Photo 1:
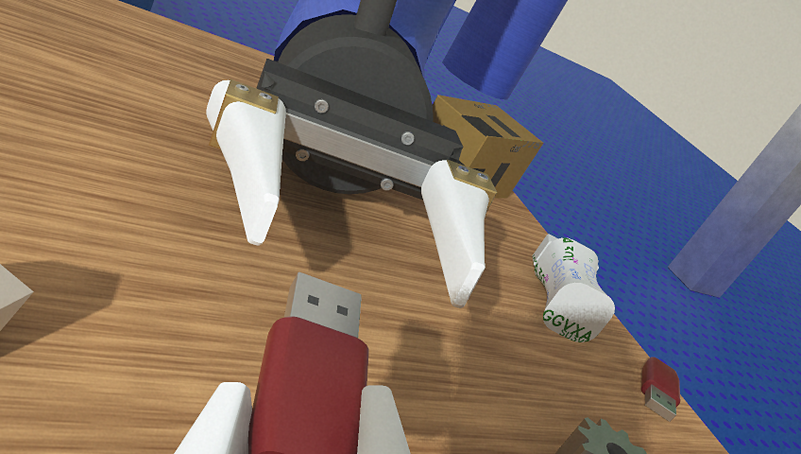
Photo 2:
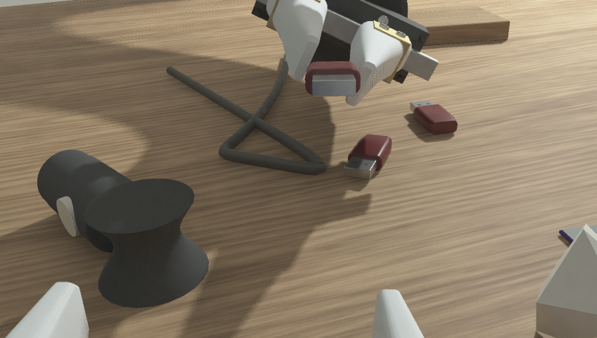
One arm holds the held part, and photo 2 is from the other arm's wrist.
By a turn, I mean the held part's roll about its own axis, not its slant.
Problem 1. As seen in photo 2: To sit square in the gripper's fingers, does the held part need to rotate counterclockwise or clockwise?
clockwise
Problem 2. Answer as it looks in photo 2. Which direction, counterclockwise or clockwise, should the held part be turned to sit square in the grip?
clockwise
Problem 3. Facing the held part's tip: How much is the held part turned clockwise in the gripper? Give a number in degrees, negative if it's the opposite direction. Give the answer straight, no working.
-25
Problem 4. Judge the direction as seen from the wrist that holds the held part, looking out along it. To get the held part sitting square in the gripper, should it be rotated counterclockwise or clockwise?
counterclockwise
